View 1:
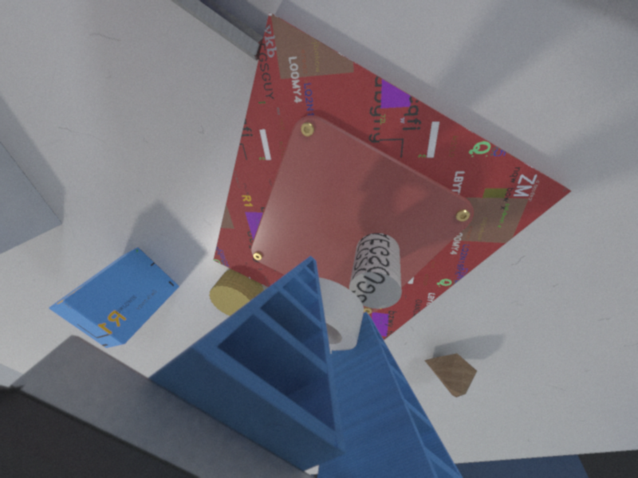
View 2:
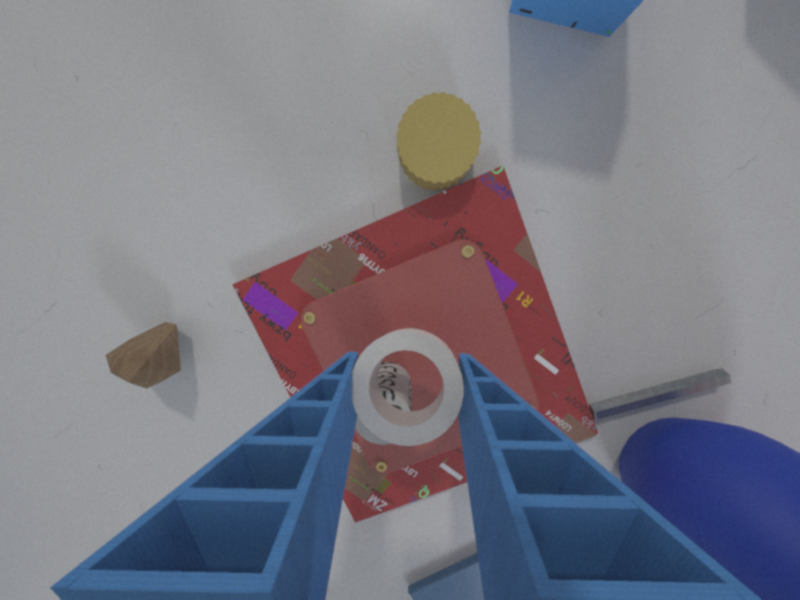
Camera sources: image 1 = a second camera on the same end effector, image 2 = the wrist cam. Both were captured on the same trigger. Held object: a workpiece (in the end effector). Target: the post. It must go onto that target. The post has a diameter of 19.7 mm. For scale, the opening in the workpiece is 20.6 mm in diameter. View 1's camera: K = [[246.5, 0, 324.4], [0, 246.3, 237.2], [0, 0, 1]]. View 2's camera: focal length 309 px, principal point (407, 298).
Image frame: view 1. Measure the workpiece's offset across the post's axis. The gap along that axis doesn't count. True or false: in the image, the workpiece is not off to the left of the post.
False
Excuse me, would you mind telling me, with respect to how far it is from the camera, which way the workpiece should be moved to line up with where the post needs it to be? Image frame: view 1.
Nearer the camera
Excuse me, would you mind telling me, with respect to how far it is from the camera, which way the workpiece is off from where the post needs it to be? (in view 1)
Too far from the camera
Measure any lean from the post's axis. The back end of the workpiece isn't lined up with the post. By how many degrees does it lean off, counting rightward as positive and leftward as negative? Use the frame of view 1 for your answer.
-5°
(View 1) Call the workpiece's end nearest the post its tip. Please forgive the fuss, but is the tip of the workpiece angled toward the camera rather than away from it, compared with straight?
Yes
